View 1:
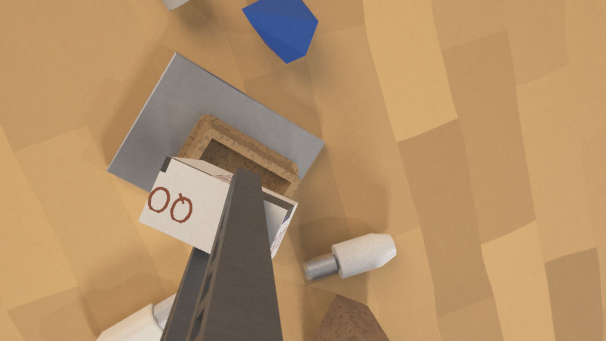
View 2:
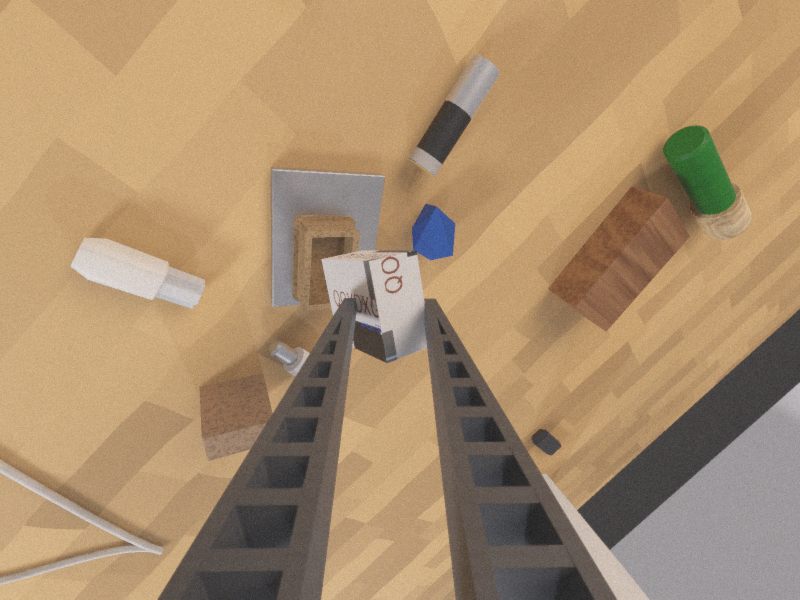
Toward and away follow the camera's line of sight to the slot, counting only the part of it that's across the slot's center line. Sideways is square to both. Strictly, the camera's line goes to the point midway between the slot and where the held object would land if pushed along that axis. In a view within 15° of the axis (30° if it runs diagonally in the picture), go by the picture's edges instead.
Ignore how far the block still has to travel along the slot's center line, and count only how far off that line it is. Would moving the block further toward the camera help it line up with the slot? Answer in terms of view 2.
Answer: No

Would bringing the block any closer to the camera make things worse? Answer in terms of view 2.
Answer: Yes

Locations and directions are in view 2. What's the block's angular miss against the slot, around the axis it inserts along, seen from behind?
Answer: 8 degrees counterclockwise

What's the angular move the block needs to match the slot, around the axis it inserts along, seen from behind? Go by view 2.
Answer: 8 degrees clockwise

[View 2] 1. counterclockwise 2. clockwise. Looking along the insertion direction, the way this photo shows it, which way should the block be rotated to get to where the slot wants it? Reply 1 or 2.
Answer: 2

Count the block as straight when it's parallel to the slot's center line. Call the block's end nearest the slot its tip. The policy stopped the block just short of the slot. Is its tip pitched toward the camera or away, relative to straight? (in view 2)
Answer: Its tip is pitched away from the camera.

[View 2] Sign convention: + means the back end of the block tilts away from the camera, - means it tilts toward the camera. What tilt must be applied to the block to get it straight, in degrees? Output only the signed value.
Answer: +17

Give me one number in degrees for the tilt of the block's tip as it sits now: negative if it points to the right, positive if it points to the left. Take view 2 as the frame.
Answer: +18°

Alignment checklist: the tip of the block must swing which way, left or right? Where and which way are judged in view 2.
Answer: right
